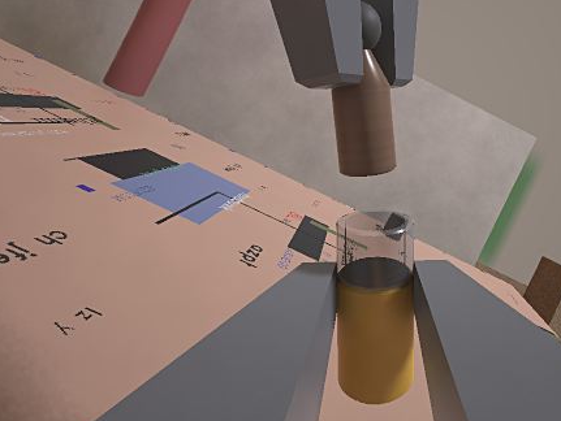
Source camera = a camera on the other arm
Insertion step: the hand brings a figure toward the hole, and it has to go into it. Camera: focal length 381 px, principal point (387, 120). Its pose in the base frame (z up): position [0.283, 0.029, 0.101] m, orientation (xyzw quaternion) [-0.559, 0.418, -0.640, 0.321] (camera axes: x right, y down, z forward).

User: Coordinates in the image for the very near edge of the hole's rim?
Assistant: (375, 230)

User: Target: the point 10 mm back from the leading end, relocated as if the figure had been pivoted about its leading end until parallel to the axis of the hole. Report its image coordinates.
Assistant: (368, 127)

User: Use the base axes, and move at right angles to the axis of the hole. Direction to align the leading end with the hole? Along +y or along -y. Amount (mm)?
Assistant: 1 mm -y

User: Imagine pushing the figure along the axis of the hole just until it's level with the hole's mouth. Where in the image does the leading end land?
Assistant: (368, 219)

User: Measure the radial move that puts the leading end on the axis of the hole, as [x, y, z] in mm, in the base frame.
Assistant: [-1.3, -1.2, 0.6]

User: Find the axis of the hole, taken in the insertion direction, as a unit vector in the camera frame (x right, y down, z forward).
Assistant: [0.00, 1.00, 0.06]

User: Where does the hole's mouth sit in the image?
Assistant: (375, 220)

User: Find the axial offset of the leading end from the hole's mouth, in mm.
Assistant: 12

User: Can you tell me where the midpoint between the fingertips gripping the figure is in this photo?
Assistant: (360, 87)

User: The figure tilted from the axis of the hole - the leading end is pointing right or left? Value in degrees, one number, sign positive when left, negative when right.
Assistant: -5

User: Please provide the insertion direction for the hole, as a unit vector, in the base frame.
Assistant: [0.00, -0.46, -0.89]

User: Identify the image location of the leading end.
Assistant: (368, 170)

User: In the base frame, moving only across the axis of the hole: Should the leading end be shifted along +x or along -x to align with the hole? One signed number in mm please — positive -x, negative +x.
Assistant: 1

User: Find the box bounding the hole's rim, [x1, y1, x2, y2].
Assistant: [344, 211, 405, 230]
